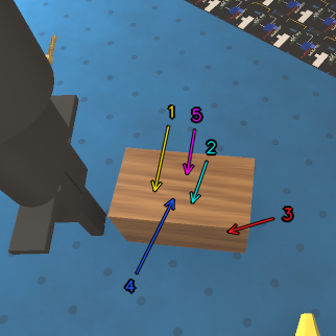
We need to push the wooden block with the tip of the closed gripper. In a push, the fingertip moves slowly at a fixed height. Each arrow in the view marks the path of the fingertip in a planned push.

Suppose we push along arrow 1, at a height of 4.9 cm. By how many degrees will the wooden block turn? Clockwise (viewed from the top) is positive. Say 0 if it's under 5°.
-33
